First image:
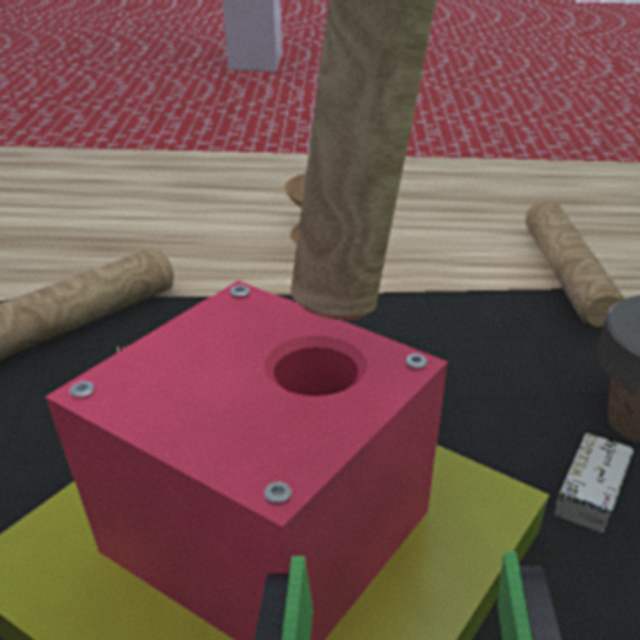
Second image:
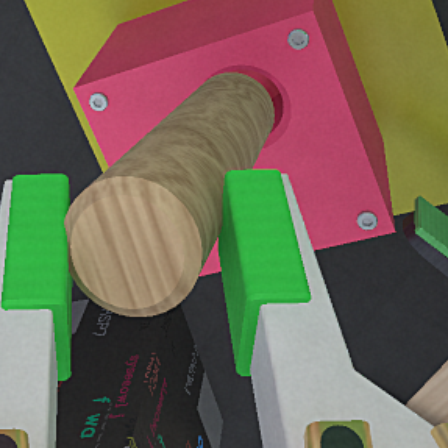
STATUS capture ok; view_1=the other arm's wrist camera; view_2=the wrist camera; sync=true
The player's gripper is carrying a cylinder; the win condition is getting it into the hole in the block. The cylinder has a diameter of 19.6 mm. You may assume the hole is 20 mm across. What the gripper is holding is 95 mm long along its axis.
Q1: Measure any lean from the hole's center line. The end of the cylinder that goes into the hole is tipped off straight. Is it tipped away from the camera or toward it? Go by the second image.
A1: away
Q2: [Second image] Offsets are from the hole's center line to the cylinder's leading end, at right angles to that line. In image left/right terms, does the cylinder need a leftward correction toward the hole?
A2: No
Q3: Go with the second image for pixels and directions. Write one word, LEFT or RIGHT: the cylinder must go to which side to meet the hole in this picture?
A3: RIGHT
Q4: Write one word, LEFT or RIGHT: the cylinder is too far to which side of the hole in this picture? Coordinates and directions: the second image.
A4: LEFT
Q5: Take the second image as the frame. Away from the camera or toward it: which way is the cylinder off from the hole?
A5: toward
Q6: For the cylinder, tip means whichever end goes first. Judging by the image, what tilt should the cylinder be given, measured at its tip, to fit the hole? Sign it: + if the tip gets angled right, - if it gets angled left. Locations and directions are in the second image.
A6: -5°
